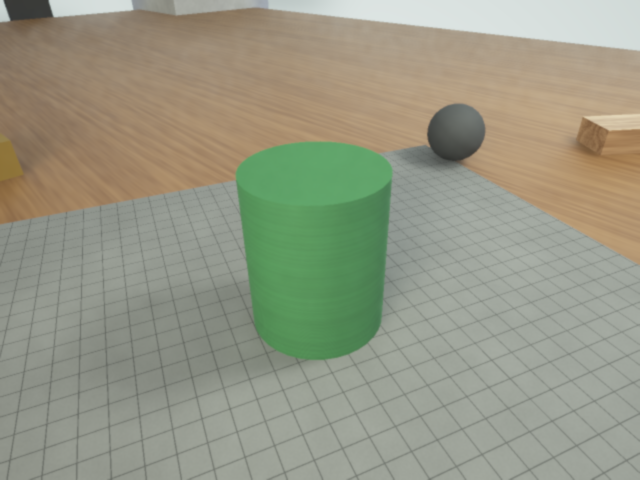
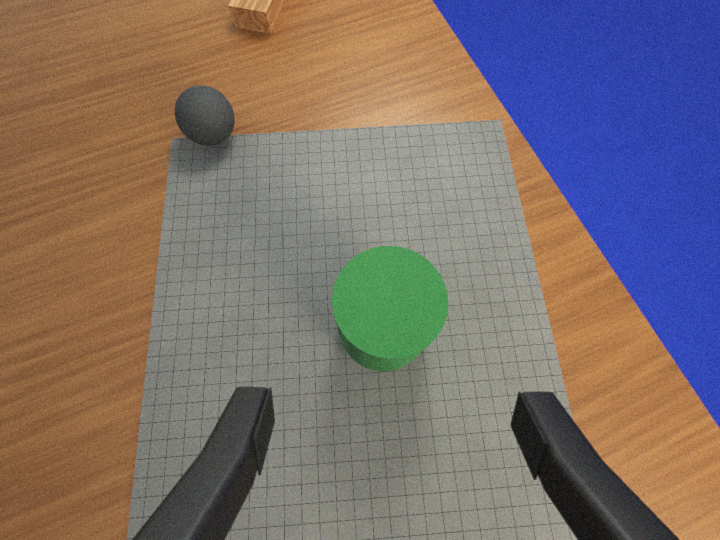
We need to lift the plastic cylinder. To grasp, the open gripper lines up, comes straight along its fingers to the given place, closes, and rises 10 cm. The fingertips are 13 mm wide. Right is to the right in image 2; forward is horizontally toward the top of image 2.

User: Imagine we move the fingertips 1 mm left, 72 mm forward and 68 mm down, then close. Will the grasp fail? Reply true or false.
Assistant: true

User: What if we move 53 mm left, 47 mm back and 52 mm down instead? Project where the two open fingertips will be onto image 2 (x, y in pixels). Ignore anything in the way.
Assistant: (153, 536) and (338, 539)

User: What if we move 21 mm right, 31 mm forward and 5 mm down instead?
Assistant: (346, 305) and (558, 309)
